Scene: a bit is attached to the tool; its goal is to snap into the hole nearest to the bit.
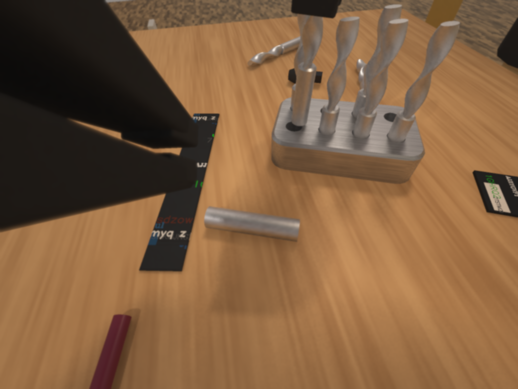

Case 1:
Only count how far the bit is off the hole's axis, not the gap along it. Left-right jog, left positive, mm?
2.9 mm

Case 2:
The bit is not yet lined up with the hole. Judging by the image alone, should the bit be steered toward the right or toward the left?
Toward the left

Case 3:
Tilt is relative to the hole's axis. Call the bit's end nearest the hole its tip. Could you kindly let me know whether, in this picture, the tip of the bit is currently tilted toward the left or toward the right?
The tip is tilted toward the left.

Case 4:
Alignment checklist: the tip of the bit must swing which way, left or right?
right

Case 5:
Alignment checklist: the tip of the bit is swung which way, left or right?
left

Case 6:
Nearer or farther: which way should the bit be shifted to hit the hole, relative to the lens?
Nearer

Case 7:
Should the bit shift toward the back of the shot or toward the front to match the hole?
Toward the front
